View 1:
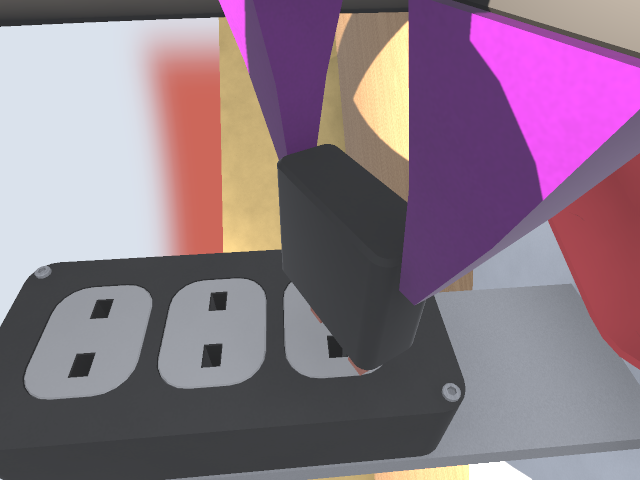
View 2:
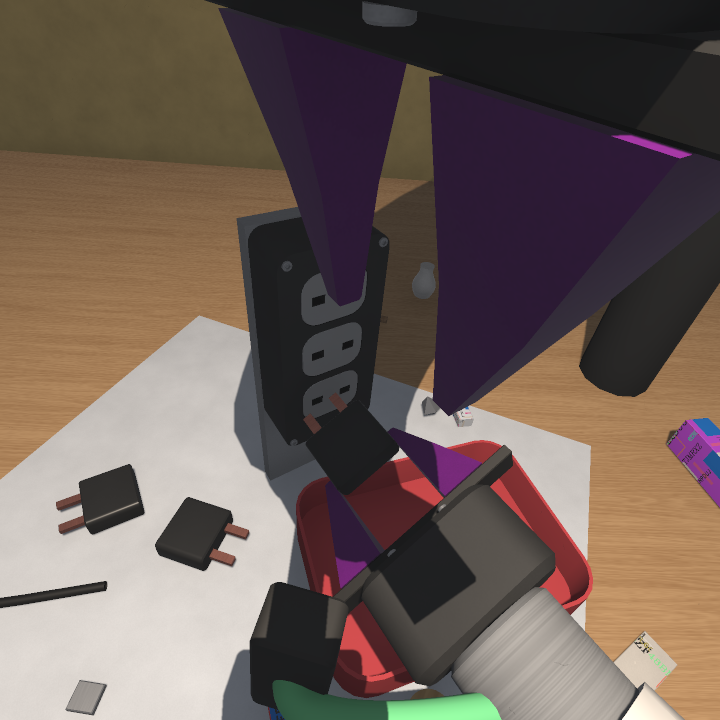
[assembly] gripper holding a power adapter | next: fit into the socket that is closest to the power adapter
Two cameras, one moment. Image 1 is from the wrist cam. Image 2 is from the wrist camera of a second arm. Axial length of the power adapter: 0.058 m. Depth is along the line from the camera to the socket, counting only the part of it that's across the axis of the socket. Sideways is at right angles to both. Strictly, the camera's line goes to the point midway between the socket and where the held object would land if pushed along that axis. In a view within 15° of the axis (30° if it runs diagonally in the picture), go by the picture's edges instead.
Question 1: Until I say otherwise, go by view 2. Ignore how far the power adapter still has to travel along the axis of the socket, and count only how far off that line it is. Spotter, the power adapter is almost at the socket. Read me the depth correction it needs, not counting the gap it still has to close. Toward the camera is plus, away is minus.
-4.9 mm
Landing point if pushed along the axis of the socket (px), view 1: x=338, y=348
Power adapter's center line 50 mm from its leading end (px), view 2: x=362, y=459

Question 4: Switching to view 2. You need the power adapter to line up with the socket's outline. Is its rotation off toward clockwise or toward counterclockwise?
It's off toward counterclockwise.

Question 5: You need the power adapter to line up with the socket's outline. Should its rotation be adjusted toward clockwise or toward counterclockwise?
It should be adjusted toward clockwise.
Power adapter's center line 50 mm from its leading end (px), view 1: x=350, y=219
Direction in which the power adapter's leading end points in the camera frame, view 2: [-0.57, -0.59, 0.57]
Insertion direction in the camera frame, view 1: [0.00, 0.72, 0.70]
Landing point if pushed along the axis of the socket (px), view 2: x=316, y=401
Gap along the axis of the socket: 5.4 mm
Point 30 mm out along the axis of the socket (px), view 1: x=336, y=260

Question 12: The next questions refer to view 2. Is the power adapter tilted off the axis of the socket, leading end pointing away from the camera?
No

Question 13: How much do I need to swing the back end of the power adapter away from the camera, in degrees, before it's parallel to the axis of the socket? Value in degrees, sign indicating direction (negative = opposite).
-2
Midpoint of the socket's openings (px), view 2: x=331, y=395
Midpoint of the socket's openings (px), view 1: x=333, y=318
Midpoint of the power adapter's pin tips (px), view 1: x=338, y=339
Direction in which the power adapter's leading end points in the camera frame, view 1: [-0.02, 0.73, 0.68]

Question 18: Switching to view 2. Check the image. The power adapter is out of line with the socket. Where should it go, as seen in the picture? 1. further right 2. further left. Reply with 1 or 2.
1

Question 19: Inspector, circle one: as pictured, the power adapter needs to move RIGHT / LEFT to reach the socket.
Right
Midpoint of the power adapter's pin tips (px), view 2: x=320, y=406

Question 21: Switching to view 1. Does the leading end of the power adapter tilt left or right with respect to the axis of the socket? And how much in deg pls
Left, 1°
